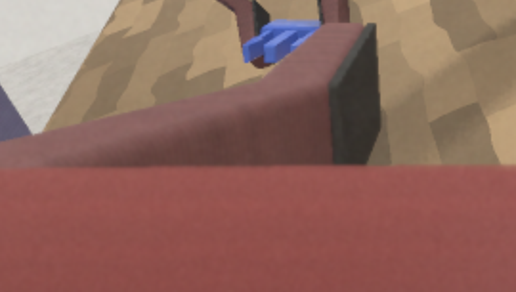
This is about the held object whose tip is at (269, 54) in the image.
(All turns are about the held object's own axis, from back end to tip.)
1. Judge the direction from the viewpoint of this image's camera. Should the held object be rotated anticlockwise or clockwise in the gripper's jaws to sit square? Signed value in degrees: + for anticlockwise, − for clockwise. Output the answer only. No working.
18.9

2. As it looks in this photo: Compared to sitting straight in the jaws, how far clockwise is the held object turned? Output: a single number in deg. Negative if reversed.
18.9

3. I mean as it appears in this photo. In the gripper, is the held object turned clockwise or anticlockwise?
Clockwise

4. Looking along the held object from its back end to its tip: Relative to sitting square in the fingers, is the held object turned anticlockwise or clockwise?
Anticlockwise
